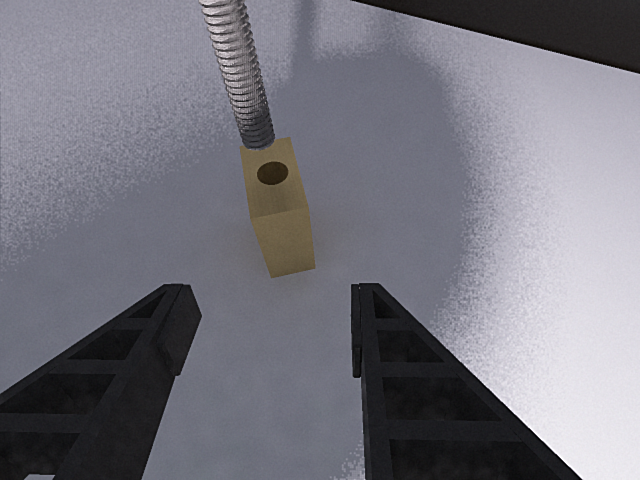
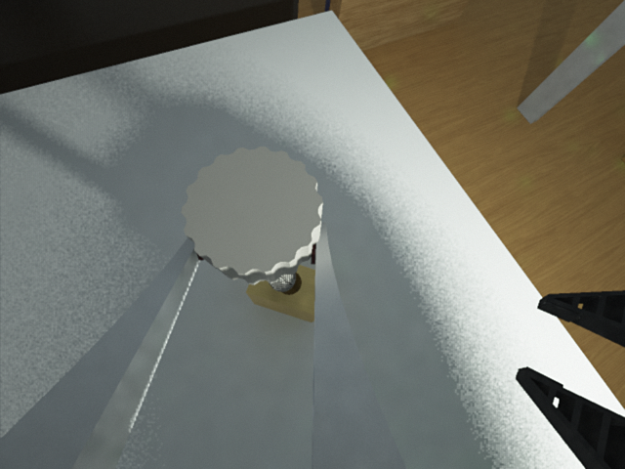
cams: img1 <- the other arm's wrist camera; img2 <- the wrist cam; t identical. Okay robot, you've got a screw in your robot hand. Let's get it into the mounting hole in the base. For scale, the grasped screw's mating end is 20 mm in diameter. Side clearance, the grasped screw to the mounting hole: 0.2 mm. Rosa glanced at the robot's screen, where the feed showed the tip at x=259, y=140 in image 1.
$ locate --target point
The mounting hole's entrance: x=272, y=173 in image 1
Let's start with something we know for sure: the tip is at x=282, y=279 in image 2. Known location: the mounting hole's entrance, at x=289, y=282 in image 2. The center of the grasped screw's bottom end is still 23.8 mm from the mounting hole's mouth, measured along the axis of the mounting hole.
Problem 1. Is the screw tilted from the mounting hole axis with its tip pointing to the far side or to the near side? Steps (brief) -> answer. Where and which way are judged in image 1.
If it were straight, the screw would be seen about 49° from end-on
It's seen about 53° from end-on
Its top leans 53 - 49 = 4° to the far side, so its tip points to the near side
Answer: near side

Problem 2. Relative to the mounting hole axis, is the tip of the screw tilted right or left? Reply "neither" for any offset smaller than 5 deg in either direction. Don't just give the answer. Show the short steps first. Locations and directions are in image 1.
Tip at x=259, y=140
50 mm back along its center line: x=237, y=56
If it were straight, that would be at x=240, y=60
The difference has a component of 2.2 px left
At about 2.1 px/mm, that's 2.2 / 2.1 = 1.0 mm
Its top leans asin(1.0 / 50) = 1° that way, so its tip points right
Answer: neither

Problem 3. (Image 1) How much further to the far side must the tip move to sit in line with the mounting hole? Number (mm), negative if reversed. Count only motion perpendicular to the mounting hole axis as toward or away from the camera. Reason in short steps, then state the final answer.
Tip at x=259, y=140, mounting hole at x=272, y=173
Gap along the axis ≈ 23.8 mm
Pushed straight in, it lands at x=266, y=168
Its miss has a component of 5.4 px to the far side
Scale that way ≈ 1.13 px/mm
Offset = 5.4 / 1.13 = 4.8 mm
Answer: -4.8

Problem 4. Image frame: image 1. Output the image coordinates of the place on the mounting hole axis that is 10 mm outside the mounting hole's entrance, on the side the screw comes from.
x=270, y=161

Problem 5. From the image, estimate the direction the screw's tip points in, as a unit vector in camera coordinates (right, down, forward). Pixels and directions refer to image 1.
[0.07, 0.60, 0.80]

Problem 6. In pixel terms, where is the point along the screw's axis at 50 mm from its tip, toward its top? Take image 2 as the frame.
x=275, y=262

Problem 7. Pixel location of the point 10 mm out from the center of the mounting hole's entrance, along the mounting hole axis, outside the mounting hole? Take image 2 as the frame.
x=289, y=280

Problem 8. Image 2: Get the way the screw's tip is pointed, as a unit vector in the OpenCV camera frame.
[-0.03, 0.35, 0.94]

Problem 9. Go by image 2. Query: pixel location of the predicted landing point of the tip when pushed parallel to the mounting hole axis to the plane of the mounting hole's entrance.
x=282, y=284

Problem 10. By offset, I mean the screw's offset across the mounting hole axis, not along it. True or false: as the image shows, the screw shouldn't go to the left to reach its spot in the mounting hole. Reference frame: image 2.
True

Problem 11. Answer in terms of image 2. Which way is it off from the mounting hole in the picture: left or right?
Left

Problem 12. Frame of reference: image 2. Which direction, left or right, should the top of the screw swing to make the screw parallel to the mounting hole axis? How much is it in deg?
right, 5 deg

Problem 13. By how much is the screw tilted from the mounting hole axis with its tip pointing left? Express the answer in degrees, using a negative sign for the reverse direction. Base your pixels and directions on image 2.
-5
